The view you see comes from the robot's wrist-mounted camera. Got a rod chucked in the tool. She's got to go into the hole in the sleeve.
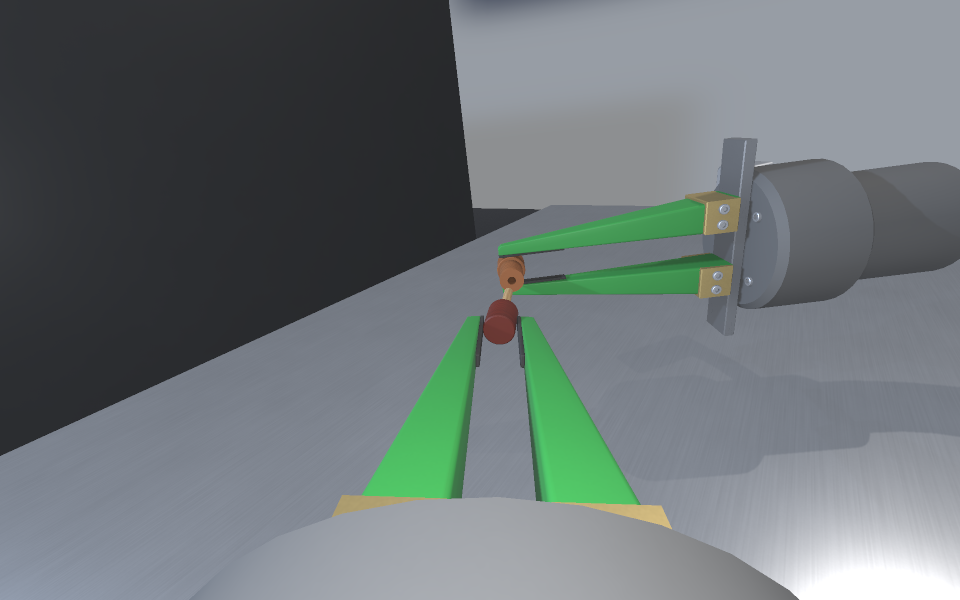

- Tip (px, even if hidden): (508, 291)
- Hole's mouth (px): (511, 280)
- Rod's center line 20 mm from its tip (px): (504, 307)
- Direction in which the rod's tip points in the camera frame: [0.15, -0.38, 0.91]
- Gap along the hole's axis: 15.0 mm
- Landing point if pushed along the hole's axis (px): (508, 280)
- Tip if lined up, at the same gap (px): (512, 291)
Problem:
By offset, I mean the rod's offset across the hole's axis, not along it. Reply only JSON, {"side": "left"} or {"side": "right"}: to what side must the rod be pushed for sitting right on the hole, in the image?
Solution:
{"side": "right"}
